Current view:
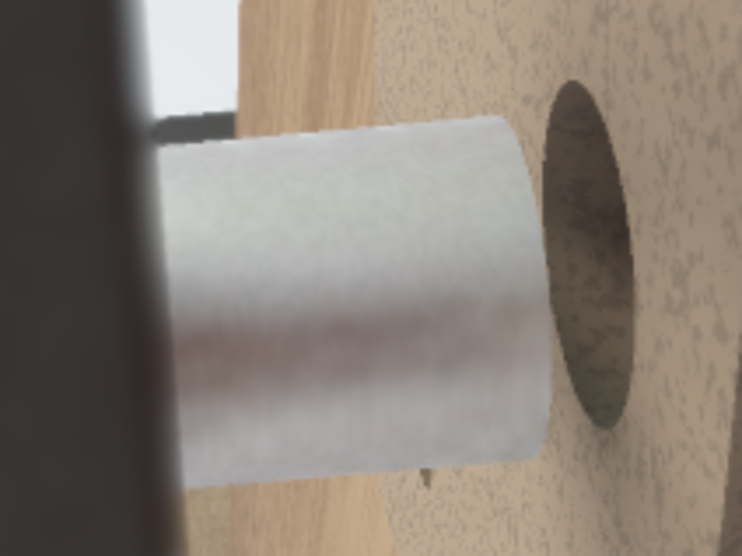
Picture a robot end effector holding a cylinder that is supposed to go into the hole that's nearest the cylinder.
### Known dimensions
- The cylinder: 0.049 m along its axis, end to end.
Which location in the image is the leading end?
[511, 287]
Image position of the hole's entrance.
[585, 254]
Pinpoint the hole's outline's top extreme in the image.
[567, 81]
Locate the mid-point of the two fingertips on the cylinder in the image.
[17, 306]
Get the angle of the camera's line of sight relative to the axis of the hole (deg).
76.4°
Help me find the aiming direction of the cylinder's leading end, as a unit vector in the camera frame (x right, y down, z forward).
[0.99, -0.09, -0.06]
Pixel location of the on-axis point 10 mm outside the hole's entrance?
[426, 269]
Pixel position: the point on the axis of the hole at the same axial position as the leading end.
[511, 261]
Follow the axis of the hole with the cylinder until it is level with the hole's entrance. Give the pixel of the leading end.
[584, 280]
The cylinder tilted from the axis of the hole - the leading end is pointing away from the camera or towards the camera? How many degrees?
Towards, 0.6°
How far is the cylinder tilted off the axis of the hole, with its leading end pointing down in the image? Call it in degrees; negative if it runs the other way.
0.2
